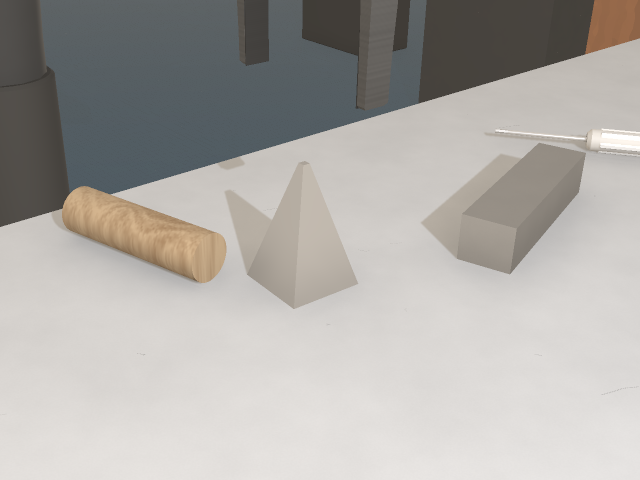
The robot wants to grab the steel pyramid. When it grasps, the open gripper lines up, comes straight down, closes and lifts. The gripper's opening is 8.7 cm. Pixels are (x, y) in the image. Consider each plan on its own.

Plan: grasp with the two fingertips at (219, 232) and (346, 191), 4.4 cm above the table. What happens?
It's held firmly, and lifts cleanly.

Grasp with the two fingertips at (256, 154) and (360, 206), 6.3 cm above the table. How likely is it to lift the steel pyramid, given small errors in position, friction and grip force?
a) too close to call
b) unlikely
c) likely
c

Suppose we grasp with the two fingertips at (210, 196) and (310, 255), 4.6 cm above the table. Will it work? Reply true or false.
false
